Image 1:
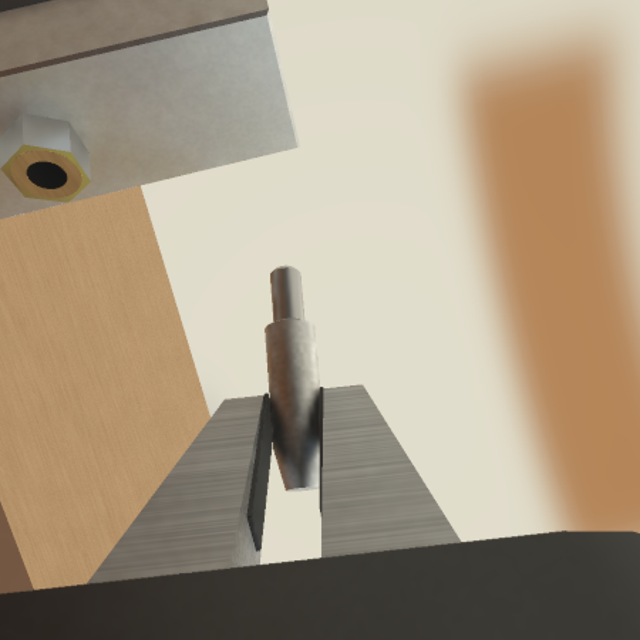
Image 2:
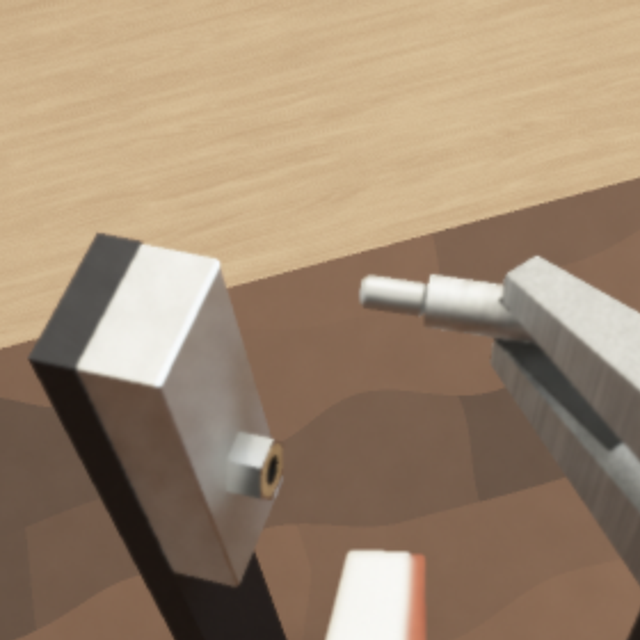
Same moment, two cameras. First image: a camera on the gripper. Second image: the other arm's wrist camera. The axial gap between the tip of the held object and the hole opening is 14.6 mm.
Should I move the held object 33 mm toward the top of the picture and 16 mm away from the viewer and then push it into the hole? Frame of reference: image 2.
Not yet. That move goes the wrong way. Swing the held object's rear end 4° toward the bottom of the picture and 12° toward the viewer, pivoting on its tip. Shift the held object 33 mm toward the bottom of the picture and 16 mm away from the viewer. Then push it straight in.
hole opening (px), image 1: (47, 175)
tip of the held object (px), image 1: (285, 270)
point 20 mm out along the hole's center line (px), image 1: (51, 278)
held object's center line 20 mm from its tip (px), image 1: (293, 377)
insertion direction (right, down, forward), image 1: [-0.24, -0.89, 0.39]
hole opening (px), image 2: (272, 470)
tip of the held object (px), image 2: (361, 290)
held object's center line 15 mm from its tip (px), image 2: (451, 304)
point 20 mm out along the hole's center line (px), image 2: (377, 493)
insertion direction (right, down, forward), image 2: [-0.96, -0.22, 0.19]
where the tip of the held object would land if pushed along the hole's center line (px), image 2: (278, 274)
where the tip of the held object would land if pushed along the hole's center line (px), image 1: (270, 208)
